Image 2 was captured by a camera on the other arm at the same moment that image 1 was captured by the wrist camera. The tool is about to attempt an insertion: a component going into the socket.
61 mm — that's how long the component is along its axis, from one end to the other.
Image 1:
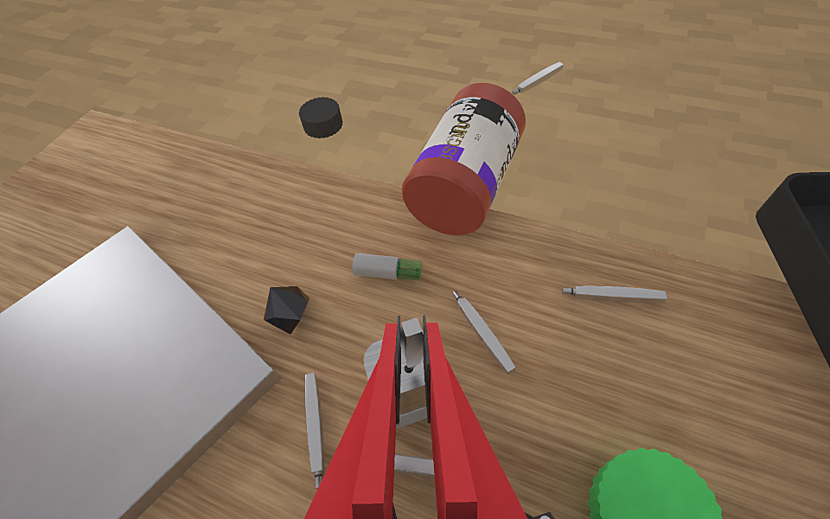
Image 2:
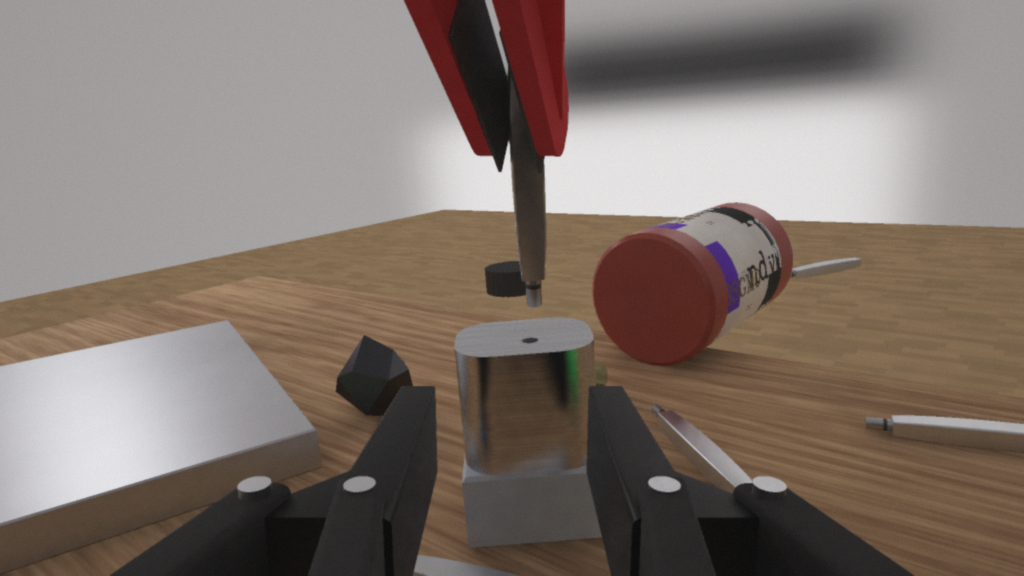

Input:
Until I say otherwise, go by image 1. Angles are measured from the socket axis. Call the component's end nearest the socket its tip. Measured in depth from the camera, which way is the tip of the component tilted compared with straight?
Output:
Away from the camera
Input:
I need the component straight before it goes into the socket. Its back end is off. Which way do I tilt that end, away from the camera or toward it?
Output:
Away from the camera.
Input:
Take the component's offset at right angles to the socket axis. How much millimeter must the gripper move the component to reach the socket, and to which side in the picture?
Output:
2.0 mm to the left
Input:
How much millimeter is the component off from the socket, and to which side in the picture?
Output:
2.0 mm to the right
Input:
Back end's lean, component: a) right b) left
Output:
a
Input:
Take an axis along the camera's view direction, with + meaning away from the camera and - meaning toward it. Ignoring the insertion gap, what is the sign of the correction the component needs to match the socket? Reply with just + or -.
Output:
+
